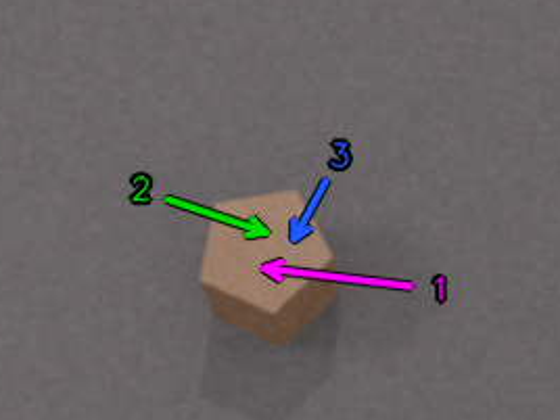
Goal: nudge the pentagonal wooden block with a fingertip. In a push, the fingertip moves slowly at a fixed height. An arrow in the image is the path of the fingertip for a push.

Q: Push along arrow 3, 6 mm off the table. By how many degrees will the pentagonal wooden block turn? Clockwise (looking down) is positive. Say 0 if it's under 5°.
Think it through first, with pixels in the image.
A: The push goes from (325, 181) to (293, 239).
In the image, it goes mostly down.
The center of mass is at (268, 267). Projected to the push's height, it's at (271, 279).
The push's line passes through the center of mass.
Pushing down, through the center of mass, slides it with almost no turn.
Answer: 0
